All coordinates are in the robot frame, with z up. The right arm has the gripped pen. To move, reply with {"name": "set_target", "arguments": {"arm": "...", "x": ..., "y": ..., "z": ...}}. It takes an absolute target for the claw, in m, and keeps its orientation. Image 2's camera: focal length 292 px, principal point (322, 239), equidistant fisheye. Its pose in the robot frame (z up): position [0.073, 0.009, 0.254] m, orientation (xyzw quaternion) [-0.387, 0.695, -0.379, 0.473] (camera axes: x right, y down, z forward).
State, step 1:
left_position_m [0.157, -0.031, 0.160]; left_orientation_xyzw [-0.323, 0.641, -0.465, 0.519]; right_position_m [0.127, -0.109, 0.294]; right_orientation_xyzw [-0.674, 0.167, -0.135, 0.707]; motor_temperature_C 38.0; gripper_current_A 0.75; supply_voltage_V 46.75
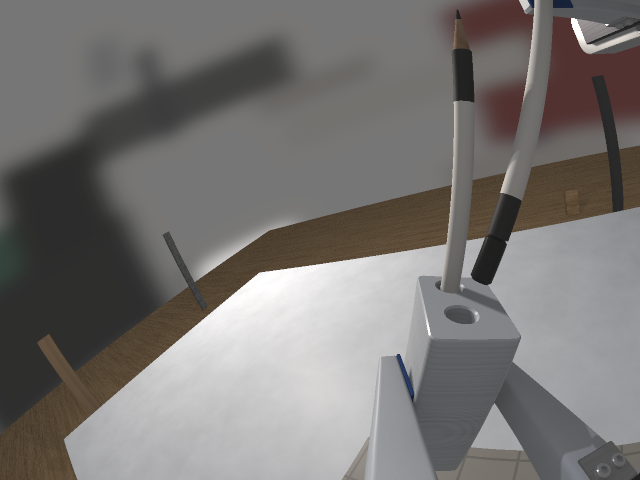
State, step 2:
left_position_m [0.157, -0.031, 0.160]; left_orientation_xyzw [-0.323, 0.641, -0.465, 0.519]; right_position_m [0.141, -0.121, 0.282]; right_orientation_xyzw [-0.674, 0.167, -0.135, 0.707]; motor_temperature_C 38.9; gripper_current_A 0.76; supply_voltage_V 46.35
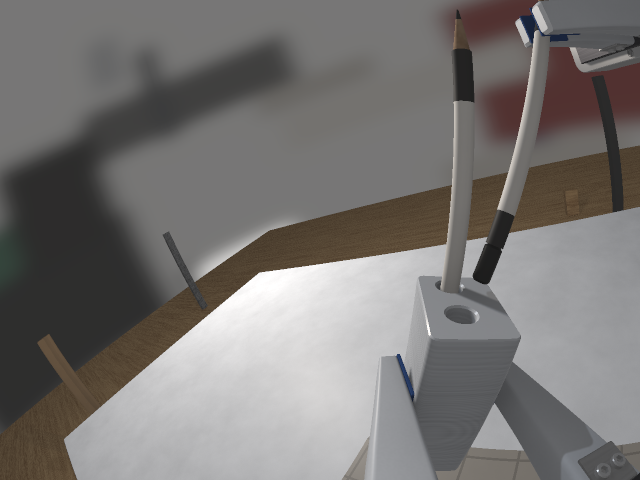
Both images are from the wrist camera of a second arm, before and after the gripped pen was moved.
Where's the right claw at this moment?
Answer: [0.141, -0.121, 0.282]
